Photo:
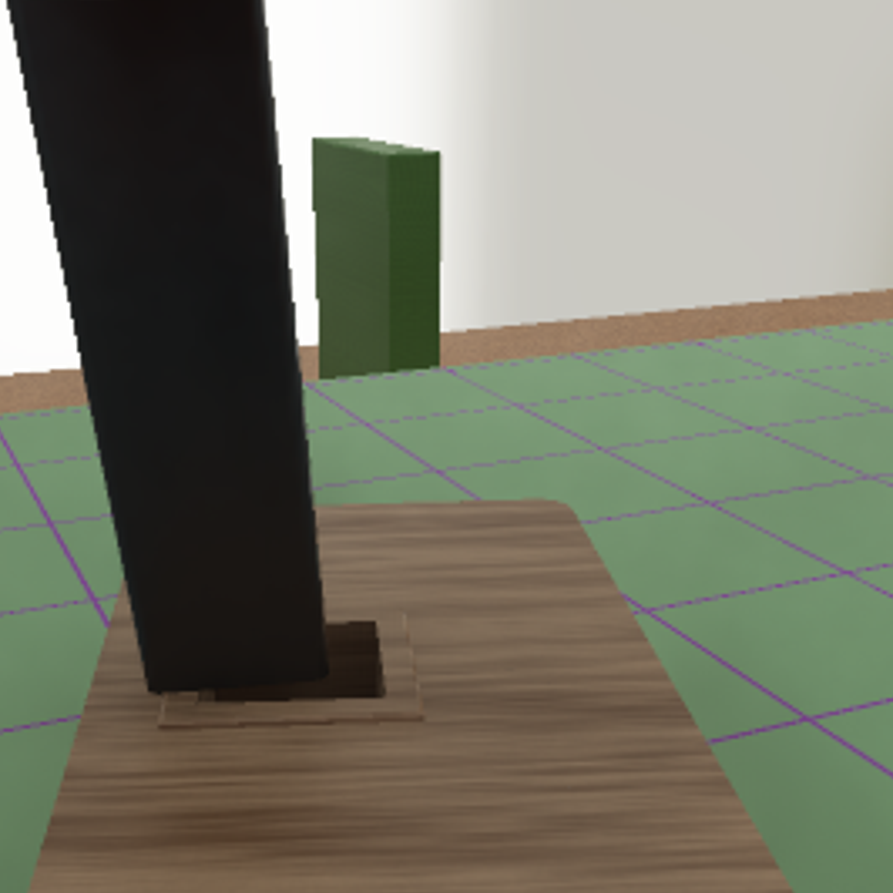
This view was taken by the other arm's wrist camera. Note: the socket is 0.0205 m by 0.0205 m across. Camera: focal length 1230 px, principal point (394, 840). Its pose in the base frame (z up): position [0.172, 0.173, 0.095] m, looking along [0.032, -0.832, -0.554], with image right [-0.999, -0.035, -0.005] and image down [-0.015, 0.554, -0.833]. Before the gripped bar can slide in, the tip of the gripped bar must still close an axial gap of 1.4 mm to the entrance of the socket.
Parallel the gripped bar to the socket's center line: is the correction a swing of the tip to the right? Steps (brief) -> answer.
Tip at (239, 642)
50 mm back along its center line: (167, 153)
If it were straight, that would be at (199, 146)
The difference has a component of 30.9 px to the left
At about 11.03 px/mm, that's 30.9 / 11.03 = 2.8 mm
Its top leans asin(2.8 / 50) = 3° that way, so its tip points to the right
Final answer: No

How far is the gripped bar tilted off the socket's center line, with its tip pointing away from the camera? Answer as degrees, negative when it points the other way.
4

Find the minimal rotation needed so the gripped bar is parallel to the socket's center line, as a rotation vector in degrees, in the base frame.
[5, -3, 0]

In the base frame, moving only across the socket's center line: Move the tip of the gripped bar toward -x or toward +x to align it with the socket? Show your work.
Move to the right ≈ 5.8 mm, along [-0.99, -0.15, 0.00]
Move further from the camera ≈ -2.4 mm, along [0.15, -0.99, 0.00]
x: 5.8 × -0.99 + -2.4 × 0.15 = -6.1 mm
Final answer: -x

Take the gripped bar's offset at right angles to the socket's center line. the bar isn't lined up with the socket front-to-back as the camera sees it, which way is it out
back, away from the camera

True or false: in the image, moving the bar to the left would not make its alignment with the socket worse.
False

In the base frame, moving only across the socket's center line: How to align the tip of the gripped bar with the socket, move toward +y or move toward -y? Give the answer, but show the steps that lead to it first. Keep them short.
Move to the right ≈ 5.8 mm, along [-0.99, -0.15, 0.00]
Move further from the camera ≈ -2.4 mm, along [0.15, -0.99, 0.00]
y: 5.8 × -0.15 + -2.4 × -0.99 = 1.5 mm
Final answer: +y

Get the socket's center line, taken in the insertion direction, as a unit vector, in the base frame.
[0.00, 0.00, -1.00]

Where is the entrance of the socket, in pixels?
(292, 659)

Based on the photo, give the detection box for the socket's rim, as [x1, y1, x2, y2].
[196, 620, 386, 704]

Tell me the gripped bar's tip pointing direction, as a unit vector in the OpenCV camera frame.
[0.05, 0.78, 0.62]

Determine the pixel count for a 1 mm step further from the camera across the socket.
3.8

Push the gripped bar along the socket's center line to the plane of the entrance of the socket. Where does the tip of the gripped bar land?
(240, 653)
